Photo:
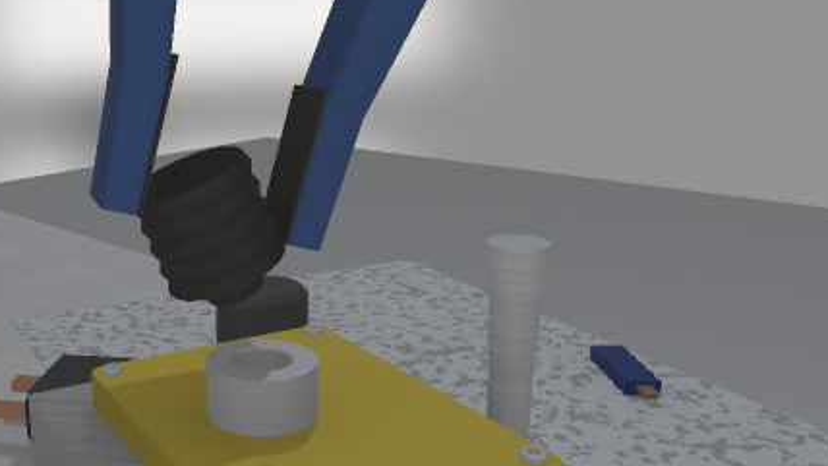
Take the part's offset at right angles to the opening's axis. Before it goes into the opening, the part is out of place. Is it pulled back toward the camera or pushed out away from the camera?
Pulled back
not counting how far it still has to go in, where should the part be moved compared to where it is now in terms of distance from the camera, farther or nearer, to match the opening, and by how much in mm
farther, 8.5 mm
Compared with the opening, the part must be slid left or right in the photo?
Right
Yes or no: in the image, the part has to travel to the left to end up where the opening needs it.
No
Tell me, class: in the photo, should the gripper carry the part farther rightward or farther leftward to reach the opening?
It should carry it farther rightward.
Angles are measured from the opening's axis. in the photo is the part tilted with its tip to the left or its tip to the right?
right
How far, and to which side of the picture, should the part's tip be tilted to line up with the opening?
19.8° to the left
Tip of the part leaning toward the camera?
No
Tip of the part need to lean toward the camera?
Yes
